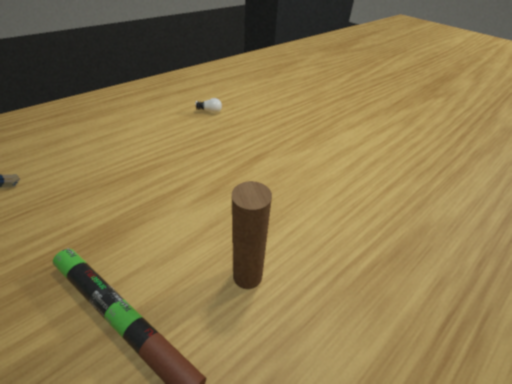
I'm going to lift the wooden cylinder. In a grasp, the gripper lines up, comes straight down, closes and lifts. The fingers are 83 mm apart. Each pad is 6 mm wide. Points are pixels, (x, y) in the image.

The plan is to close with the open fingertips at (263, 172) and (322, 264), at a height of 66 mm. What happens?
The fingers miss it, and close on air.
